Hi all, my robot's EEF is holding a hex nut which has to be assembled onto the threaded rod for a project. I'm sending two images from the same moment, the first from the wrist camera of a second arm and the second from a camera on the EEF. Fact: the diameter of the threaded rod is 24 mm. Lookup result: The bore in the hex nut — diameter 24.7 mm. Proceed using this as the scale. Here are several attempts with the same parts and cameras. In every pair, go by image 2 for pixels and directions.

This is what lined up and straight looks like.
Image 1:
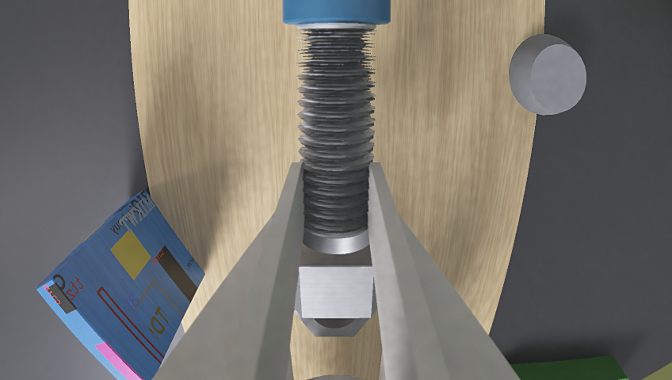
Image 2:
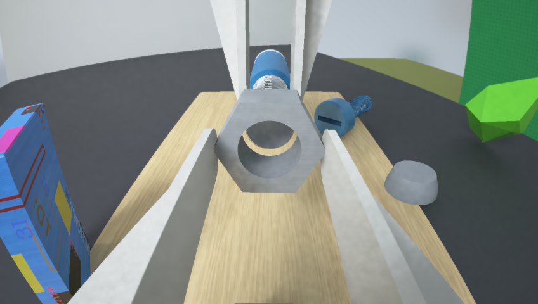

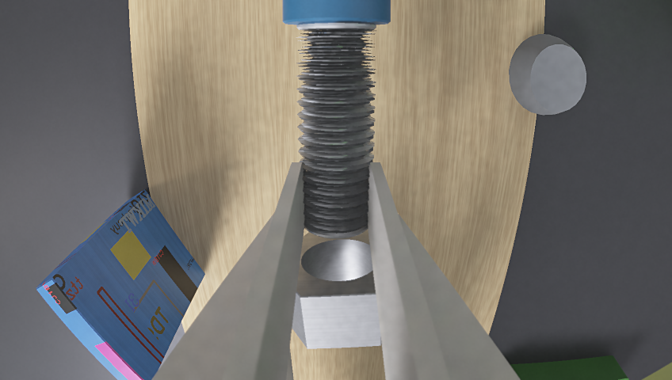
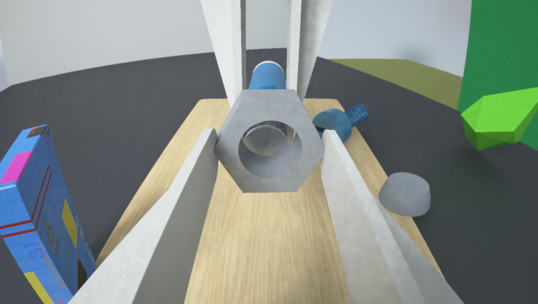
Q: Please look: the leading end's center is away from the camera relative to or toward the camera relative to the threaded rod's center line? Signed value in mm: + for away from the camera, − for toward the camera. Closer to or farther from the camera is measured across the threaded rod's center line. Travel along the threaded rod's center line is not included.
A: -12
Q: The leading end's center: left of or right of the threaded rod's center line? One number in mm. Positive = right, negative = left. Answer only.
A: 1
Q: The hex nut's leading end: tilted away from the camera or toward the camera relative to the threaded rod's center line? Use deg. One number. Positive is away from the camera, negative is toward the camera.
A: 0.3

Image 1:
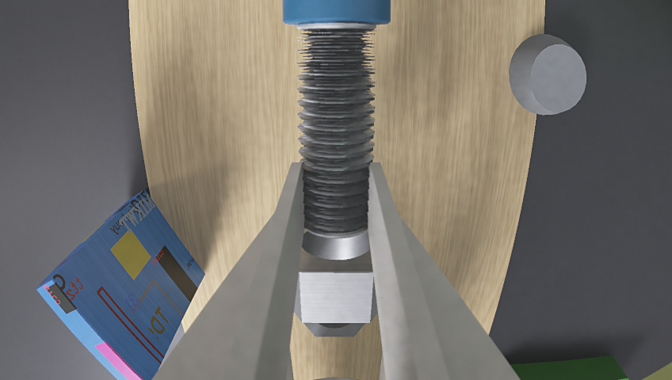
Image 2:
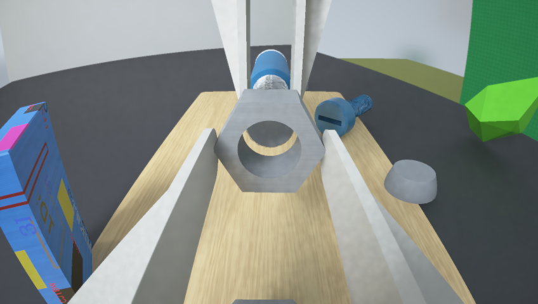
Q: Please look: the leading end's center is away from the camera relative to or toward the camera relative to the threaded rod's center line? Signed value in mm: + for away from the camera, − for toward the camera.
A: 0
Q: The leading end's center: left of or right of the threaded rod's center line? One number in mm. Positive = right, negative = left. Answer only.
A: 0
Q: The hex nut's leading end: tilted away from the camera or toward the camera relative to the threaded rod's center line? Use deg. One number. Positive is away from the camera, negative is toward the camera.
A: 0.1

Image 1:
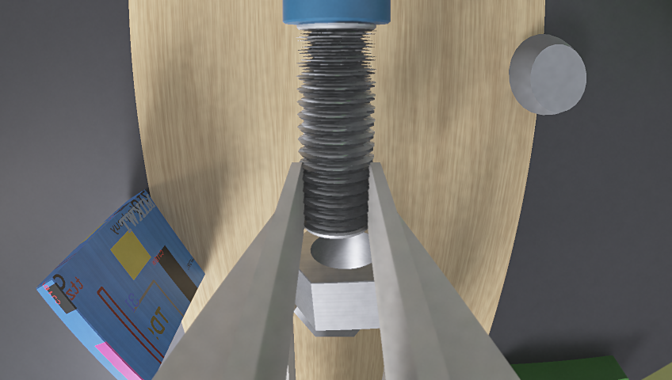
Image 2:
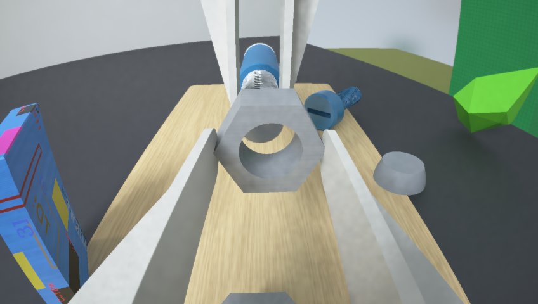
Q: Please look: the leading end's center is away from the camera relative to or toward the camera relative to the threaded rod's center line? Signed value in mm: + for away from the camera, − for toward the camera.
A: 0
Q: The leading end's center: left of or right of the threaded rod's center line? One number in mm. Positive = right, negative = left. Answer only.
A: 3
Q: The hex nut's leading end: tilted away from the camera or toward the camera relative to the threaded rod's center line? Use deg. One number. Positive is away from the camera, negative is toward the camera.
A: -2.1

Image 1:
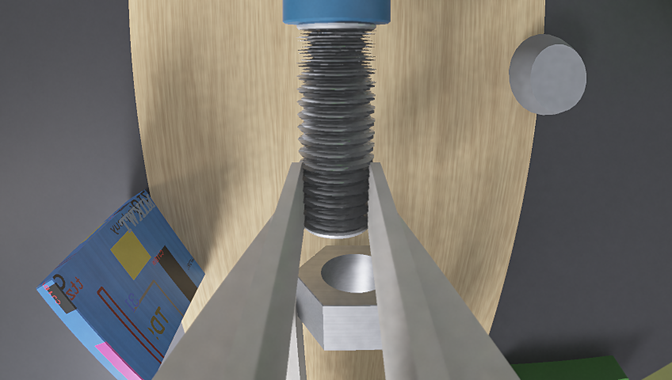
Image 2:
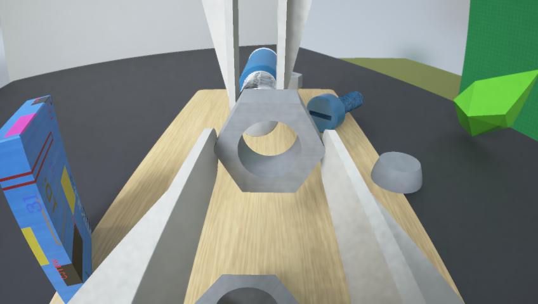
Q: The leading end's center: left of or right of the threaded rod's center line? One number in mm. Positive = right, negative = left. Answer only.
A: 7
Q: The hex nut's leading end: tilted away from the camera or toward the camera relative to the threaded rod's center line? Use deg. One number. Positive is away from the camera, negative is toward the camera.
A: 0.0

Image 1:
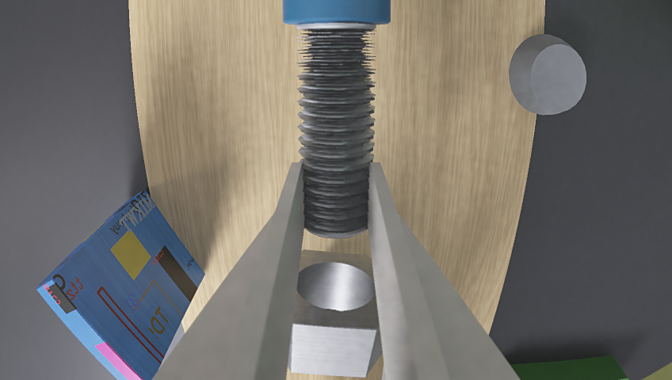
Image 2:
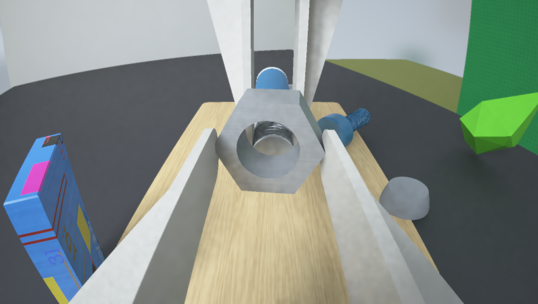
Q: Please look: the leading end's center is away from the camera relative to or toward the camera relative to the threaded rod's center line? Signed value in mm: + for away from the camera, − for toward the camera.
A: -19
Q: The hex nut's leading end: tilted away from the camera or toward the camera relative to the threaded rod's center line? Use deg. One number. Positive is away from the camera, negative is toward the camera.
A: -0.3
